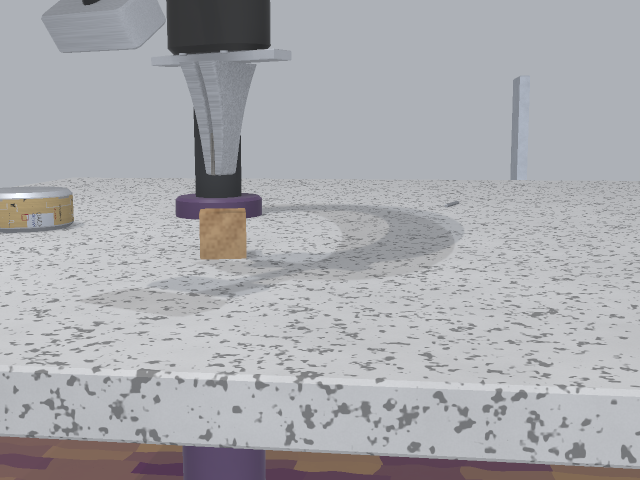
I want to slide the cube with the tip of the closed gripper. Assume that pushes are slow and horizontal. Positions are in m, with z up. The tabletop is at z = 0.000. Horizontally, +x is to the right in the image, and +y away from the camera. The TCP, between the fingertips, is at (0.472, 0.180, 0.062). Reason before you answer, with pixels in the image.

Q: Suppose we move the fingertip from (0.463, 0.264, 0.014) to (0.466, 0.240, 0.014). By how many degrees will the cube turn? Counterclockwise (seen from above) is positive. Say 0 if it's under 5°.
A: Center of mass: (223, 233)
Path: (223, 230) to (223, 234)
The line of the push goes through the center of mass.
That leaves almost no lever to turn it.
Answer: 0
